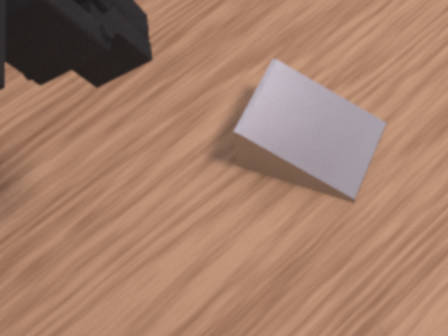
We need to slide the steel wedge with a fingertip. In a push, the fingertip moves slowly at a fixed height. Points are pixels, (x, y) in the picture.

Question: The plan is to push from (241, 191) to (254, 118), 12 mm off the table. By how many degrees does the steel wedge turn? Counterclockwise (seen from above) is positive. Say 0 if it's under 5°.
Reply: -46
